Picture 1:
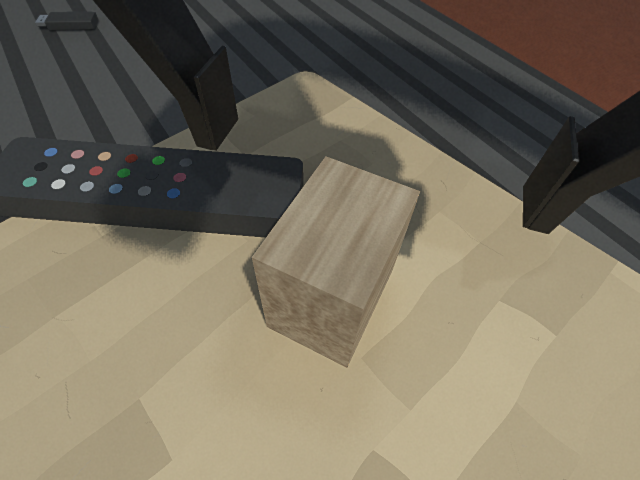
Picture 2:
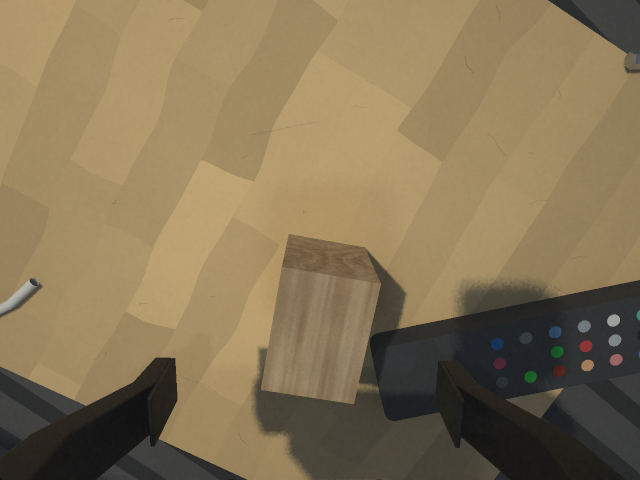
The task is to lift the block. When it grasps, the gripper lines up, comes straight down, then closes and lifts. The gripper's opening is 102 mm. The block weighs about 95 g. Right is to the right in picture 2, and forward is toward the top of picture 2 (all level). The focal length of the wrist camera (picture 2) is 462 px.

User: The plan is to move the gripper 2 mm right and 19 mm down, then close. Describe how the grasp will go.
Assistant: The fingers miss it, and close on air.

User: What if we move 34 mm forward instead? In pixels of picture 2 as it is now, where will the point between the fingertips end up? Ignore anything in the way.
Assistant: (306, 297)

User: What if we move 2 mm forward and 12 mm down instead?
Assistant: (307, 361)

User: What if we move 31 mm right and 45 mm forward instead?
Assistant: (390, 270)

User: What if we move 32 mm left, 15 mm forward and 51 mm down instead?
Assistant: (243, 298)
